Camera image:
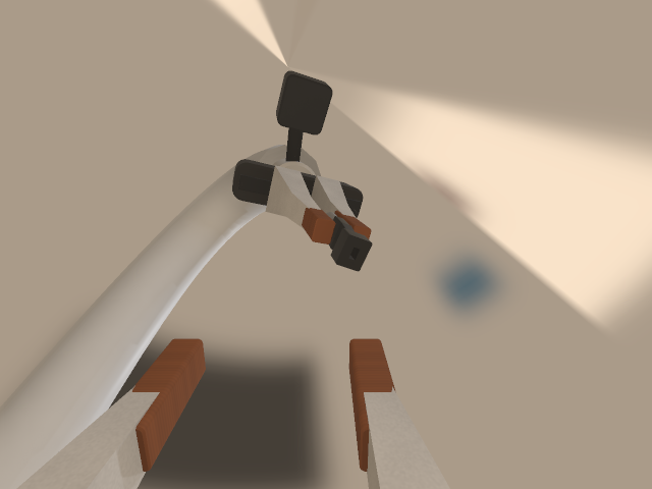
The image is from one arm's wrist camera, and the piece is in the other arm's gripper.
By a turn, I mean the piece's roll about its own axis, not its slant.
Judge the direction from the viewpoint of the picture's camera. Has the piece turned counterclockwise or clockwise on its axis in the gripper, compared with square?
clockwise

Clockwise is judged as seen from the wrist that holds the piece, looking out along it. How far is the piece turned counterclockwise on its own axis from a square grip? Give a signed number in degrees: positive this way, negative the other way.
9

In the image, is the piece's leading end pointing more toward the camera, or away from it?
toward

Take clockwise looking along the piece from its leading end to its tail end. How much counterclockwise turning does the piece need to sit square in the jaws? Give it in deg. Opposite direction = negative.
9

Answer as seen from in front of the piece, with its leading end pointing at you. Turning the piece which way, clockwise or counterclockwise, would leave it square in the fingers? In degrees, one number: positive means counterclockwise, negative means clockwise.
9
